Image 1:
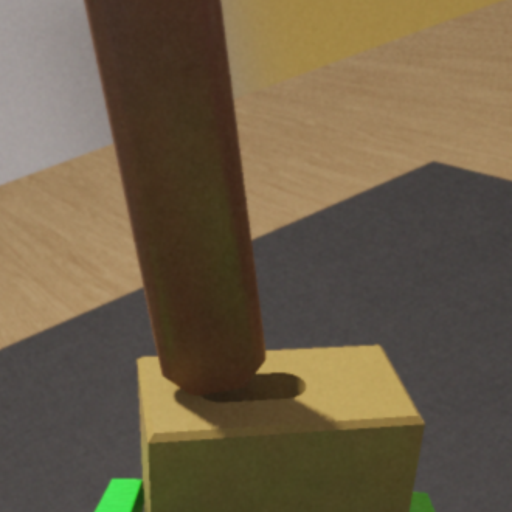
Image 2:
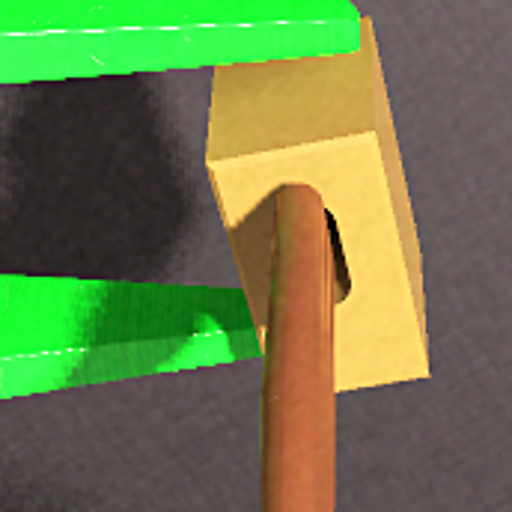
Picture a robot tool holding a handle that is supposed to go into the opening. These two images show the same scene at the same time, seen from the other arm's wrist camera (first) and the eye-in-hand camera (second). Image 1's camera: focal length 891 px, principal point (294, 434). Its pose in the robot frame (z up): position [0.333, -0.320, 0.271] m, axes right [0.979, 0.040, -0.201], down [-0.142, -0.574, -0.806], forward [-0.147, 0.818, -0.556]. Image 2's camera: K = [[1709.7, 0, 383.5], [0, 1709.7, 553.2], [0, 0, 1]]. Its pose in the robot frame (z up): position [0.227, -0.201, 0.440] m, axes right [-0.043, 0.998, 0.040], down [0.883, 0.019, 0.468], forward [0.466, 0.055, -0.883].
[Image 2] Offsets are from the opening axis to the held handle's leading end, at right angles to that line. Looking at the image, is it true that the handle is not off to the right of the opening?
Yes
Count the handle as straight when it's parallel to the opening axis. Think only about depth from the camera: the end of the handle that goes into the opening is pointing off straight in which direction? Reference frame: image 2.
Away from the camera
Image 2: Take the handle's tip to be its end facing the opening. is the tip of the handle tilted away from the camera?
yes
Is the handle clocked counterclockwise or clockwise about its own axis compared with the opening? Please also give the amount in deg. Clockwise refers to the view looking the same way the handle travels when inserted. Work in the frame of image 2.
Clockwise, 3°
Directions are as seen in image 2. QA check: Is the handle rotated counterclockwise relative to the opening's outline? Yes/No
No
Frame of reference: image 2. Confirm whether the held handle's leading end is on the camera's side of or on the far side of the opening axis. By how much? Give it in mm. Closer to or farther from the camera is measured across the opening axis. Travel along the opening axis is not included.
Camera's side, 5.4 mm
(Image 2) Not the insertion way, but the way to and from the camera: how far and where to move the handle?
5.4 mm farther from the camera
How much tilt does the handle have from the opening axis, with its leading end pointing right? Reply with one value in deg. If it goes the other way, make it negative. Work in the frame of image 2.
0
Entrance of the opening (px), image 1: (251, 387)
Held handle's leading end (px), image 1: (217, 385)
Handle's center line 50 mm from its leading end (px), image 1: (162, 56)
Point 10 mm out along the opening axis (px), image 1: (253, 332)
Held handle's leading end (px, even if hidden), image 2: (306, 227)
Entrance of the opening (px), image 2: (316, 256)
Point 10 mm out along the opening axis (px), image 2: (316, 295)
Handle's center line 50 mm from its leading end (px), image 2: (300, 397)
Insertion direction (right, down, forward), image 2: [-0.03, -0.68, 0.73]
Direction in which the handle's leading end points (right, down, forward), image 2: [-0.02, -0.56, 0.83]
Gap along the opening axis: 0.9 mm
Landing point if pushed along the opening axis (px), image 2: (306, 224)
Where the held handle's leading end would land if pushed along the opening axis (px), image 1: (217, 390)
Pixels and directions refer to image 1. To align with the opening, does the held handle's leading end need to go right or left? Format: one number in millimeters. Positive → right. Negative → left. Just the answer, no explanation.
5.5
